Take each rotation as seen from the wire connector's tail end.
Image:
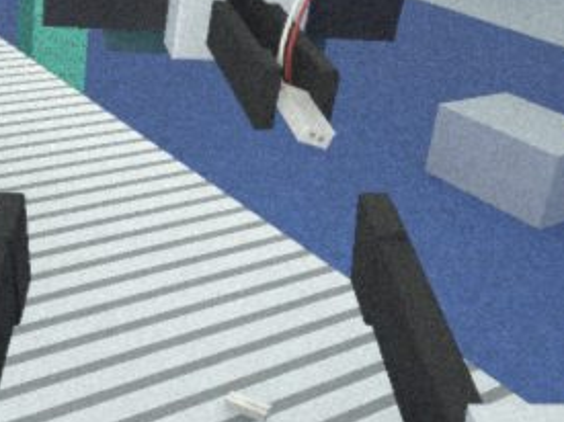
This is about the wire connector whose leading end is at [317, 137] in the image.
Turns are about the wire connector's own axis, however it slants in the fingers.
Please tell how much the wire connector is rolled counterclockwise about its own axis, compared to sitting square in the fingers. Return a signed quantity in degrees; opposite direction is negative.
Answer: 18
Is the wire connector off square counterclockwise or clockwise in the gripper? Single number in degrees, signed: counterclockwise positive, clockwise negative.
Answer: 18
